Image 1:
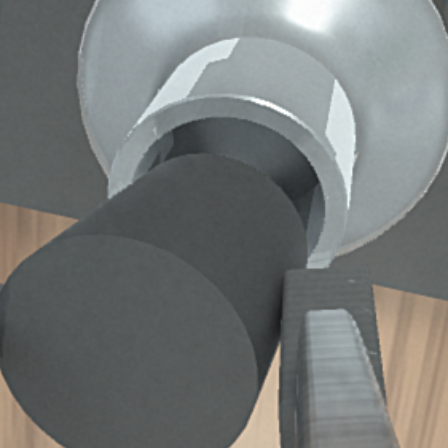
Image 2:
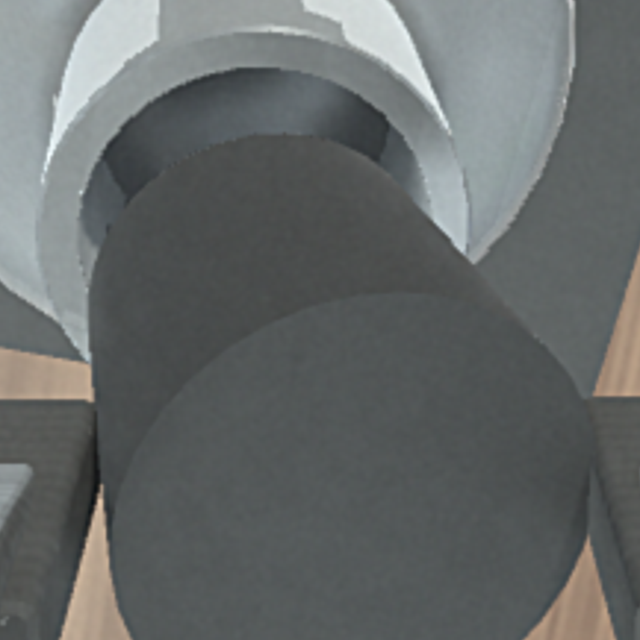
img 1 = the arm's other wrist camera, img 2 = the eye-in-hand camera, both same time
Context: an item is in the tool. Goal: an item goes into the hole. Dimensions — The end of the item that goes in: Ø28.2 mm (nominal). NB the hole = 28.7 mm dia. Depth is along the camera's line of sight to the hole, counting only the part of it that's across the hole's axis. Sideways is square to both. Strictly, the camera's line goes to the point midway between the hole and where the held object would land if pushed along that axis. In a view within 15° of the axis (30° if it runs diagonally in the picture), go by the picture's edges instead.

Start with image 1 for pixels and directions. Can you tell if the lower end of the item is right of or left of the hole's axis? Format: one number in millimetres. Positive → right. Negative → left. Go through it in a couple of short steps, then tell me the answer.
Leading end at (214, 243), hole at (227, 207)
Gap along the axis ≈ 10.9 mm
Pushed straight in, it lands at (227, 207)
Its miss has a component of 0.0 px left
Scale that way ≈ 6.86 px/mm
Offset = 0.0 / 6.86 = 0.0 mm
=> 0.0
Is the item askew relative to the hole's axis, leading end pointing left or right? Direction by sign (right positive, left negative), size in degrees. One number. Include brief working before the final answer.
Leading end at (214, 243)
20 mm back along its center line: (154, 319)
If it were straight, that would be at (183, 326)
The difference has a component of 29.1 px left
At about 8.76 px/mm, that's 29.1 / 8.76 = 3.3 mm
Its back end leans asin(3.3 / 20) = 9° that way, so its leading end points right
=> 9
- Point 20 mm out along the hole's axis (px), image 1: (201, 277)
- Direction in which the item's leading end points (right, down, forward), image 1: [0.16, -0.33, 0.93]
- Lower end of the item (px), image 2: (262, 294)
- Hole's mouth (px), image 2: (256, 234)
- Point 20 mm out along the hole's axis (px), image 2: (268, 353)
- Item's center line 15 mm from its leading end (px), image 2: (309, 400)
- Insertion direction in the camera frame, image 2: [-0.10, -0.25, 0.96]
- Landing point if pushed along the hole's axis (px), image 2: (256, 234)
